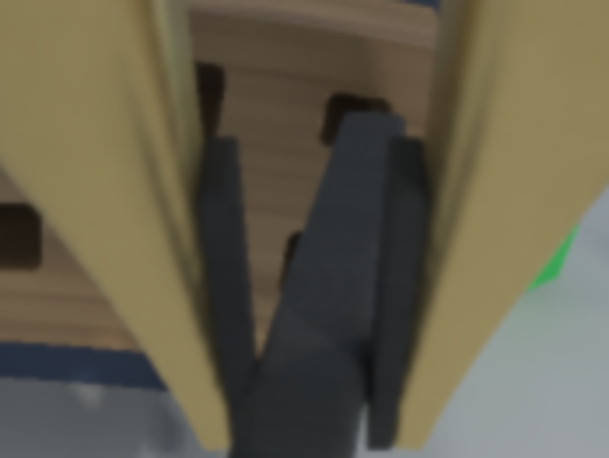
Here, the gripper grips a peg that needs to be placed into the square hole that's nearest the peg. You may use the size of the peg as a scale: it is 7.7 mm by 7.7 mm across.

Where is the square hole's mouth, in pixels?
[355, 124]
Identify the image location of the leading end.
[373, 140]
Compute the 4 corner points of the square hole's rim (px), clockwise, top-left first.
[330, 91], [392, 102], [378, 156], [318, 146]
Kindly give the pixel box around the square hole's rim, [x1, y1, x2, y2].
[318, 91, 392, 156]
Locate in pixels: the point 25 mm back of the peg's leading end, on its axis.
[353, 219]
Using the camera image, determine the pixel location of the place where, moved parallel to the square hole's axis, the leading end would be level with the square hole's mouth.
[371, 128]
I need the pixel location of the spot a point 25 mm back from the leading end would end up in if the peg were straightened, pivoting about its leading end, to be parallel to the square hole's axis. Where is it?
[392, 227]
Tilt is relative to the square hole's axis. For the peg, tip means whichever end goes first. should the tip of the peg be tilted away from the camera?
no
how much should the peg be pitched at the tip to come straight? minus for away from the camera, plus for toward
+4°
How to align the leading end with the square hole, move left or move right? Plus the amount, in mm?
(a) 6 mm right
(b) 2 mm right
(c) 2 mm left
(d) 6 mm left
c
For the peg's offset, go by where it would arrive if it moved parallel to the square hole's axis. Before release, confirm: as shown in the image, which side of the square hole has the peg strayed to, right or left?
Right
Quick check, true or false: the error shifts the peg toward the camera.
False
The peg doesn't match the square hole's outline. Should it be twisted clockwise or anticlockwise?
clockwise
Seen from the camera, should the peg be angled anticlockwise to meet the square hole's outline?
No
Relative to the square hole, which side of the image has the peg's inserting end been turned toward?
Right
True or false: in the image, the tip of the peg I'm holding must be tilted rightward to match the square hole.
False
